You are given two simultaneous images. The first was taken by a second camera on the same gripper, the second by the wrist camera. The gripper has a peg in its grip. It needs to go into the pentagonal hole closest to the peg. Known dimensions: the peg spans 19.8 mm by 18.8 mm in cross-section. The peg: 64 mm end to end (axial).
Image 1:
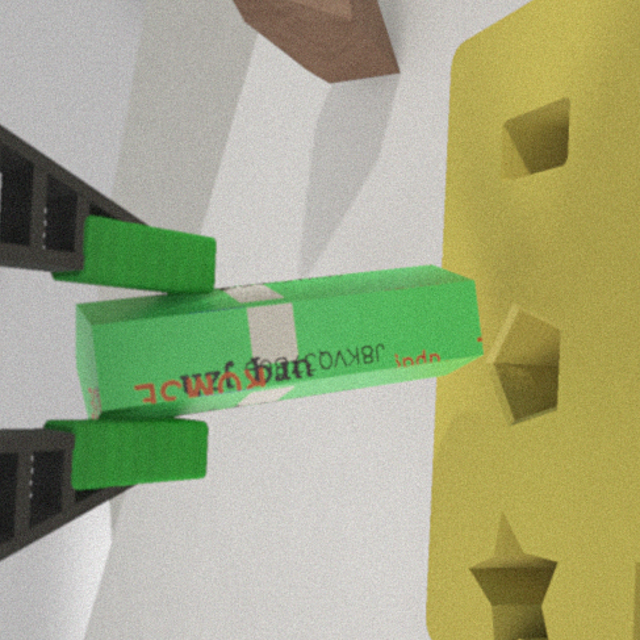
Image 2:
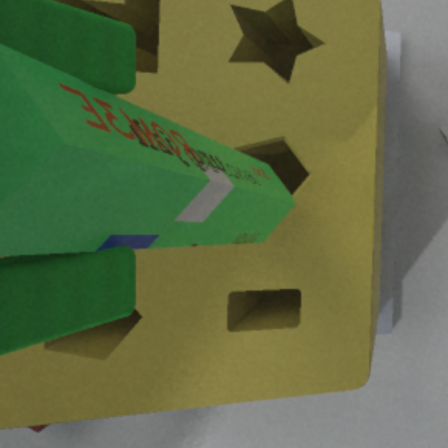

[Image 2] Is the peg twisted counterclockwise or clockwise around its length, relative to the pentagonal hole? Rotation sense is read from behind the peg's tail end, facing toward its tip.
counterclockwise
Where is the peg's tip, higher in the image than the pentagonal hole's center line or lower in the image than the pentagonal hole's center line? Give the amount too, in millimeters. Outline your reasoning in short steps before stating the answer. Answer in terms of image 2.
Tip at [252, 203], pentagonal hole at [269, 173]
Gap along the axis ≈ 14.2 mm
Pushed straight in, it lands at [271, 198]
Its miss has a component of 25.4 px down in the image
Scale that way ≈ 3.46 px/mm
Offset = 25.4 / 3.46 = 7.3 mm
Answer: lower, 7.3 mm
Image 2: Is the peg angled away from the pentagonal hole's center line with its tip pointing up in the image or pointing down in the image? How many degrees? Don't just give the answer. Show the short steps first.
Tip at [252, 203]
50 mm back along its center line: [67, 169]
If it were straight, that would be at [91, 239]
The difference has a component of 72.5 px up in the image
At about 8.27 px/mm, that's 72.5 / 8.27 = 8.8 mm
Its tail end leans asin(8.8 / 50) = 10° that way, so its tip points down in the image
Answer: down, 10°
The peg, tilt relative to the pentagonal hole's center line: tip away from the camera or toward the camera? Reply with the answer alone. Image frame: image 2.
toward
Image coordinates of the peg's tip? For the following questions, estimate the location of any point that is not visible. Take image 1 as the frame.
[449, 319]
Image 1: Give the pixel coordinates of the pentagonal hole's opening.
[523, 365]
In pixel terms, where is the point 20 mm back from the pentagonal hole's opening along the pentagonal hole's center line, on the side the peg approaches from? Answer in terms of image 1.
[418, 360]
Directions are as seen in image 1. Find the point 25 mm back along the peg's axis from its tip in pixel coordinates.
[317, 336]
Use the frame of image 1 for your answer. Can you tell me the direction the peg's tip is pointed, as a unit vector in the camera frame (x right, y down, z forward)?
[0.96, -0.11, 0.27]
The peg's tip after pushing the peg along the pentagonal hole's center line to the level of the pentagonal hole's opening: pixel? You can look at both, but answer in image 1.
[522, 323]
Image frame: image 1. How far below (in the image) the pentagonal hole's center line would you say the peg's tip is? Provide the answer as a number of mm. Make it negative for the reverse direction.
-7.3
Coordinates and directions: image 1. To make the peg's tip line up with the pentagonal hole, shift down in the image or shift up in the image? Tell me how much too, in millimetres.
down, 7.3 mm
